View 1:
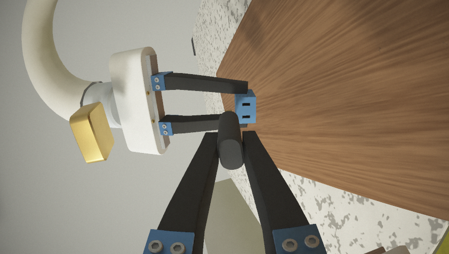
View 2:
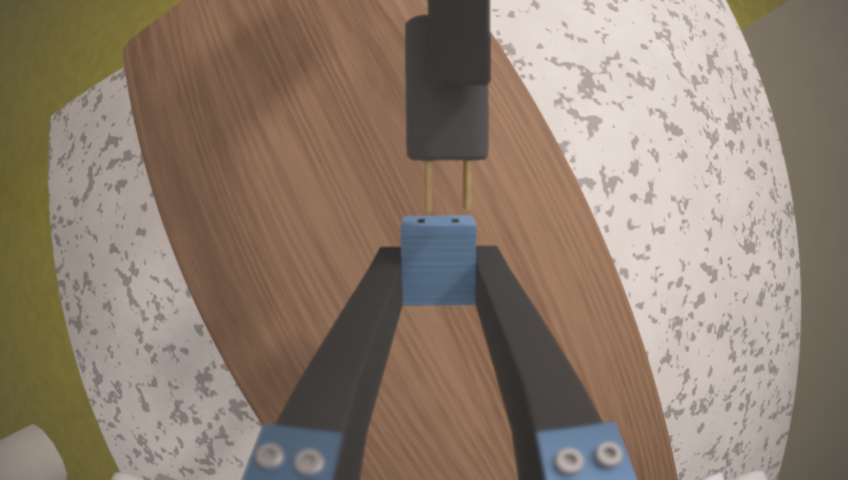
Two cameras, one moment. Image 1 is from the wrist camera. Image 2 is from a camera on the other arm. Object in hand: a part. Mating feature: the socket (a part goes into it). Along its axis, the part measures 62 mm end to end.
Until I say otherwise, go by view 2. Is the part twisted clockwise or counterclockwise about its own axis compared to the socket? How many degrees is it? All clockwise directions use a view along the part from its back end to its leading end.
8.2° counterclockwise
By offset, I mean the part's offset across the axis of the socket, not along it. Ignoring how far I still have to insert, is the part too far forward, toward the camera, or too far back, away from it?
It's too far forward.
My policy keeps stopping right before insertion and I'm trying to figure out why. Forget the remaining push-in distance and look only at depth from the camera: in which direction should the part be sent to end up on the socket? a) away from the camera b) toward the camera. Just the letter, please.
a
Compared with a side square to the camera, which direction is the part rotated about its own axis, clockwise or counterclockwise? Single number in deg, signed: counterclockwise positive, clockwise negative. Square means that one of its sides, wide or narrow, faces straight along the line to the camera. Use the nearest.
+9.8
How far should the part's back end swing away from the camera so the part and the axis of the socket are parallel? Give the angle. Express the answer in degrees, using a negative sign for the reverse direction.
+0.9
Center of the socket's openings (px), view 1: [246, 110]
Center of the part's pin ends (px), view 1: [229, 117]
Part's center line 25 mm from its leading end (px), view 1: [230, 129]
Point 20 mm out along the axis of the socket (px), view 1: [248, 118]
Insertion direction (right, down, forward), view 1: [-0.01, -0.43, 0.90]
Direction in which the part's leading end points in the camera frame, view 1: [0.01, -0.44, 0.90]
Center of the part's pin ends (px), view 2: [447, 210]
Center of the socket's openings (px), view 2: [438, 220]
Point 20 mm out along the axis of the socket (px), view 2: [437, 166]
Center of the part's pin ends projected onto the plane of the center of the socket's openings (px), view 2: [447, 230]
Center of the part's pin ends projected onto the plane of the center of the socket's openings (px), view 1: [229, 114]
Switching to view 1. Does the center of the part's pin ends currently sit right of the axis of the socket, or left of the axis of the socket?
Left
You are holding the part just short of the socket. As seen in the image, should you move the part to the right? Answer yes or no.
Yes
